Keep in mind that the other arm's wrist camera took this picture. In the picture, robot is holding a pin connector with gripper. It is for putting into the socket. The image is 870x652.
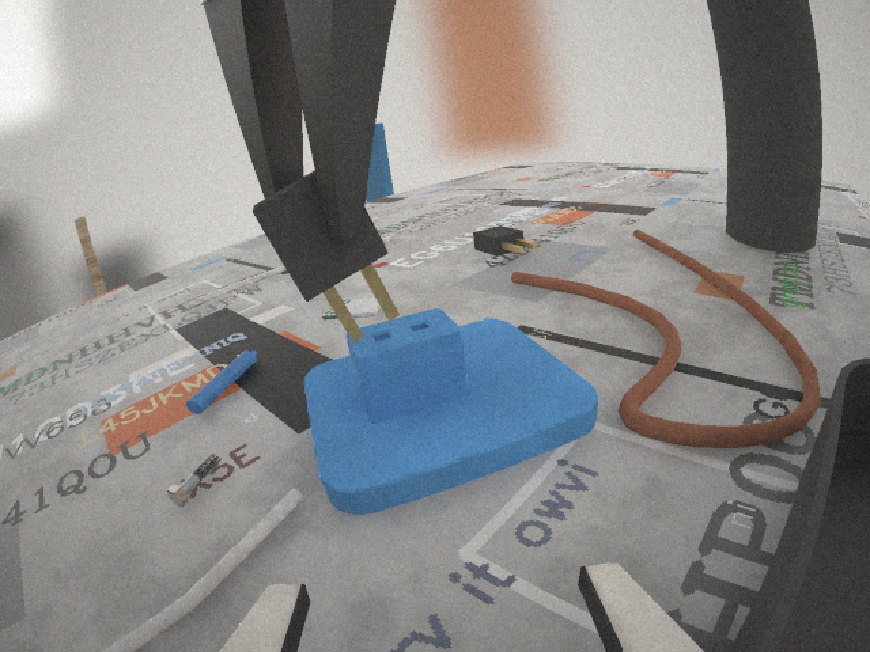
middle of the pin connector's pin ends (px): (375, 326)
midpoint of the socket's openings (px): (400, 330)
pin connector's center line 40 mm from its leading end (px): (306, 205)
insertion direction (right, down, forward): [0.13, 0.91, 0.39]
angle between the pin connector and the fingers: 22°
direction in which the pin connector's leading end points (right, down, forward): [0.40, 0.79, 0.46]
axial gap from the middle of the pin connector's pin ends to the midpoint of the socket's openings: 3.9 mm
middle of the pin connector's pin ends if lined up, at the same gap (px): (398, 318)
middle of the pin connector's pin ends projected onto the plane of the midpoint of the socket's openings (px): (377, 338)
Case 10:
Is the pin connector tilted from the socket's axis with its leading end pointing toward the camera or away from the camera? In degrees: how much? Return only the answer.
away, 3°
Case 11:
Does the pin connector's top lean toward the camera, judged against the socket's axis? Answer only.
yes
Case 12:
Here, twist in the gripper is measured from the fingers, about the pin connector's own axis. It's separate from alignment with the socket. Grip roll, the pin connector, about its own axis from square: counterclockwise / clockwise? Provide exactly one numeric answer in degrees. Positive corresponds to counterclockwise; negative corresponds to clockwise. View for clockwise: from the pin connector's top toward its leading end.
-28
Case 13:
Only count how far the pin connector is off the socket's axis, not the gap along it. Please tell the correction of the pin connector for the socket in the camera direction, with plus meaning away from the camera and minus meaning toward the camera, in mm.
+2.8 mm
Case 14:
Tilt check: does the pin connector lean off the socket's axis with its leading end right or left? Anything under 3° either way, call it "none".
right
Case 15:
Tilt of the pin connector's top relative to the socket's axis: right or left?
left
